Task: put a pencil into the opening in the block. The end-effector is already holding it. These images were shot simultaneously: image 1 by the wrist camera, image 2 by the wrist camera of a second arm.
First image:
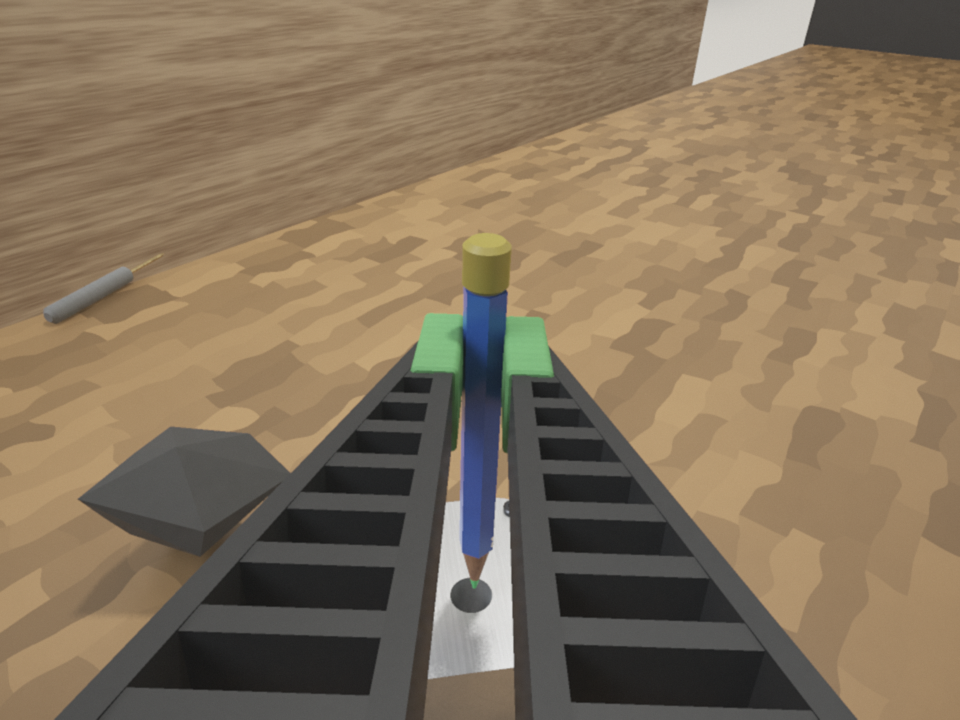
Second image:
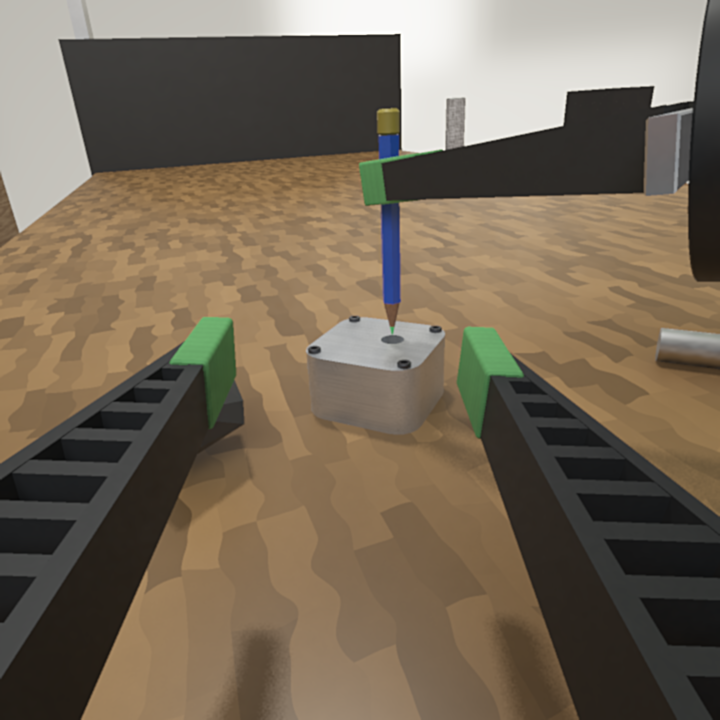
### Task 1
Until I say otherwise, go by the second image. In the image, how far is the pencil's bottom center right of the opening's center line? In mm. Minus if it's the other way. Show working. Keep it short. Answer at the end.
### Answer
Bottom at x=392, y=334, opening at x=392, y=339
Gap along the axis ≈ 2.2 mm
Pushed straight in, it lands at x=392, y=338
Its miss has a component of 0.1 px left
Scale that way ≈ 2.29 px/mm
Offset = 0.1 / 2.29 = 0.0 mm
Answer: 0.0
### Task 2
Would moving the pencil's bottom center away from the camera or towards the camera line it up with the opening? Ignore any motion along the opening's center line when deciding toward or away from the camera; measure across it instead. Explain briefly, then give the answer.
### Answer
The second image: bottom at x=392, y=334, opening at x=392, y=339
The first image: bottom at x=474, y=587, opening at x=471, y=594
Let g be the gap along the axis, d the offset away from the second image's camera, and s the offset to the right in the second image
s ≈ 0.0 mm
In the second image it looks 2.4 mm out along the axis: 0.92 g + 0.39 d = 2.4
In the first image it looks 0.7 mm across the axis (right is positive): 0.84 d + 0.54 s = 0.7
Solving: g = 2.3 mm, d = 0.8 mm
Answer: towards
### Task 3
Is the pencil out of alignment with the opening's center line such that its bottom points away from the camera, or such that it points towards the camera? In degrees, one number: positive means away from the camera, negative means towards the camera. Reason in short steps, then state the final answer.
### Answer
If it were straight, the pencil would be seen about 68° from end-on
It's seen about 68° from end-on
Its rear end leans 68 - 68 = 0°
Answer: 0
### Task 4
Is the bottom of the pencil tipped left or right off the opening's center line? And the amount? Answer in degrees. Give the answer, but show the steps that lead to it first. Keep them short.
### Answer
Bottom at x=392, y=334
50 mm back along its center line: x=390, y=217
If it were straight, that would be at x=390, y=217
The difference has a component of 0.0 px left
At about 2.52 px/mm, that's 0.0 / 2.52 = 0.0 mm
Its rear end leans asin(0.0 / 50) = 0° that way
Answer: 0°
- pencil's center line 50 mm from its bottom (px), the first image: x=480, y=424
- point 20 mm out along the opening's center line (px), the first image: x=473, y=537
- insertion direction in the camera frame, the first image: [-0.03, 0.84, 0.55]
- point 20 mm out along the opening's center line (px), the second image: x=391, y=295
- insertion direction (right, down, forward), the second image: [0.05, 0.90, 0.43]
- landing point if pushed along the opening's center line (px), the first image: x=474, y=593
